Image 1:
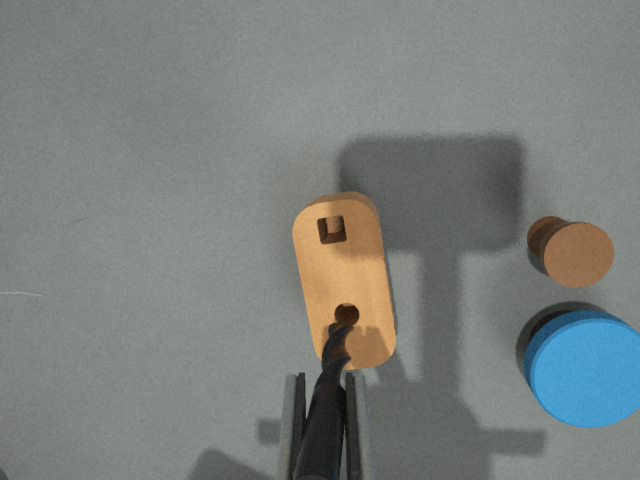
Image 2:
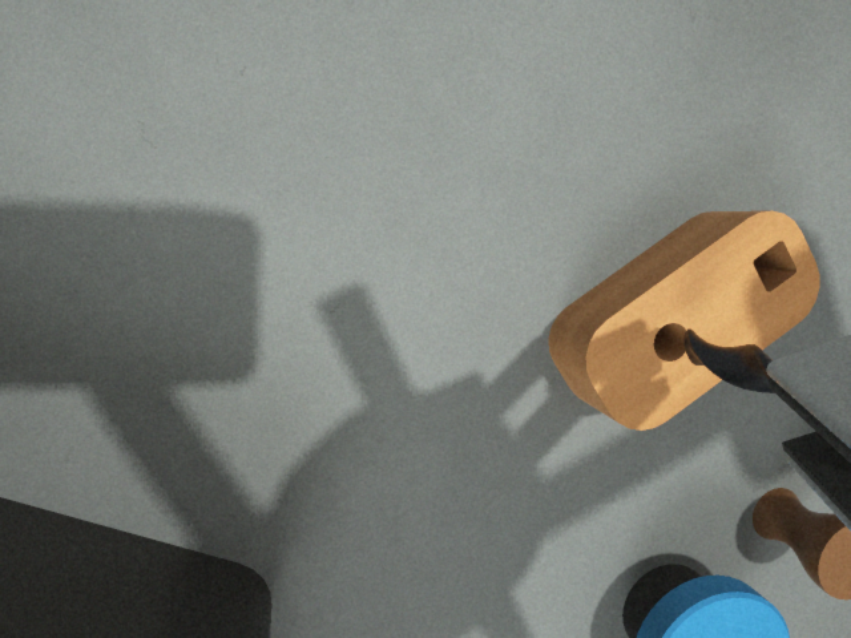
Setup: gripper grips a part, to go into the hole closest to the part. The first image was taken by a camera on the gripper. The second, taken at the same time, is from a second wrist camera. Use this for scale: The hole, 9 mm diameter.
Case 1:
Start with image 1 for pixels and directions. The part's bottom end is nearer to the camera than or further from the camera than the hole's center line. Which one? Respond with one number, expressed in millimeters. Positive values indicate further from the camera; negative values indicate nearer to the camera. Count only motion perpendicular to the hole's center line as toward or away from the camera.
0.9

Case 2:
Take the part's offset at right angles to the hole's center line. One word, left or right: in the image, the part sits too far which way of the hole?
left

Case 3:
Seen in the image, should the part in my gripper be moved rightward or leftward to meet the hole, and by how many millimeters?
Rightward, 1.1 mm
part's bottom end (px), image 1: (341, 327)
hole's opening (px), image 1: (346, 314)
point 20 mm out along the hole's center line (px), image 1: (342, 338)
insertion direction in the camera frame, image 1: [0.10, -0.23, 0.97]
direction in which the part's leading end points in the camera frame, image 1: [0.10, -0.24, 0.97]
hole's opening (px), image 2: (671, 342)
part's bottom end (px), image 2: (693, 347)
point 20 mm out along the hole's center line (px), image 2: (727, 360)
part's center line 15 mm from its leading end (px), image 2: (739, 363)
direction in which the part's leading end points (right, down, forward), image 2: [-0.21, -0.17, 0.96]
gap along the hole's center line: 10.1 mm
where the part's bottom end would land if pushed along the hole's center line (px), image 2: (667, 339)
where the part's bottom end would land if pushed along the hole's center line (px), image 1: (343, 316)
